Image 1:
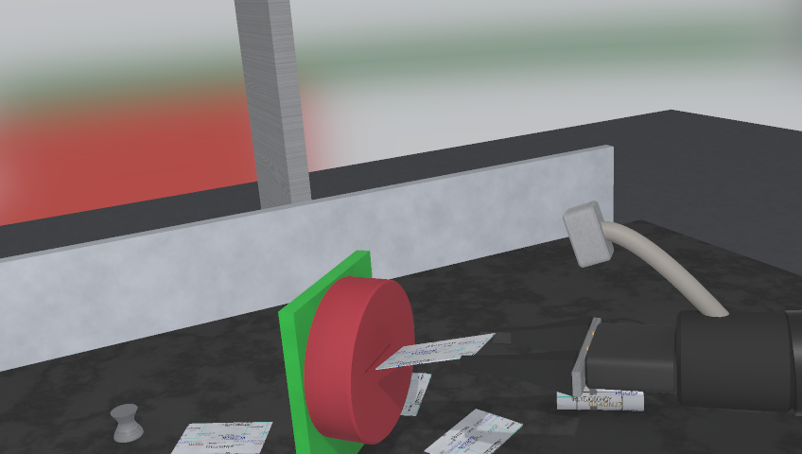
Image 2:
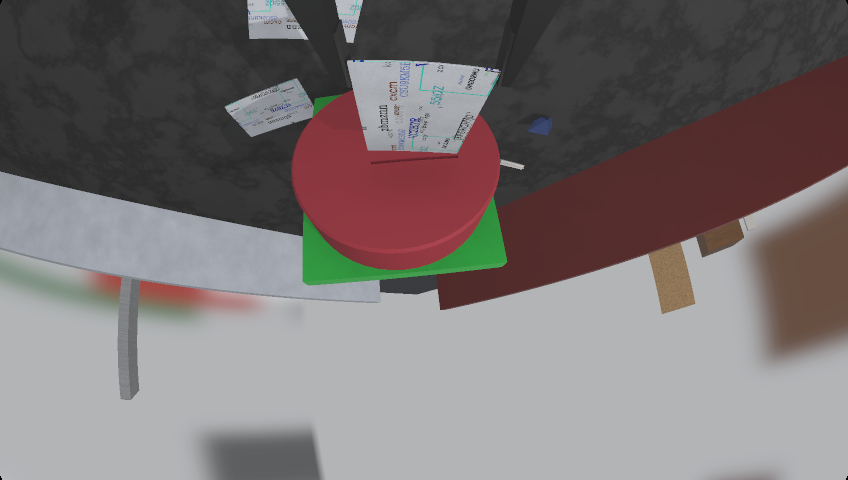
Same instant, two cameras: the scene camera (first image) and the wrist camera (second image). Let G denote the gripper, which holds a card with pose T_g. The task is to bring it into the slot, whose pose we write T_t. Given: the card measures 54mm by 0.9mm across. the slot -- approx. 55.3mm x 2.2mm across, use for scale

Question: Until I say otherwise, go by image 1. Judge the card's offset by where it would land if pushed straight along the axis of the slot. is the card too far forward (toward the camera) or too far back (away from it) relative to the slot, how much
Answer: too far back, 1 mm
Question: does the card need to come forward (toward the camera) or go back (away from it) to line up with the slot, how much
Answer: forward, 1 mm
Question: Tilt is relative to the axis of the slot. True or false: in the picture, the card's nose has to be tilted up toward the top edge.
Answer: True
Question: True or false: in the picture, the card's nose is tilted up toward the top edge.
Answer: False
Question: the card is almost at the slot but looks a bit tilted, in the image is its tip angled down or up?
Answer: its tip is angled down.
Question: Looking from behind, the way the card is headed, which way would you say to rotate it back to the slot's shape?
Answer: Counterclockwise.
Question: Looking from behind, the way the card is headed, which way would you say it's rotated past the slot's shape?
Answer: Clockwise.
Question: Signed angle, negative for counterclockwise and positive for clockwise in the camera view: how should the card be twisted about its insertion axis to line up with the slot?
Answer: -6.4°
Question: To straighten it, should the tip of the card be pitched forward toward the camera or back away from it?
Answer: The tip should be pitched forward toward the camera.
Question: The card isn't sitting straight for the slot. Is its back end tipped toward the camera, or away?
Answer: Toward
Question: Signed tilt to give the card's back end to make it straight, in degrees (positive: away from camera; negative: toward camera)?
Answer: +8.4°
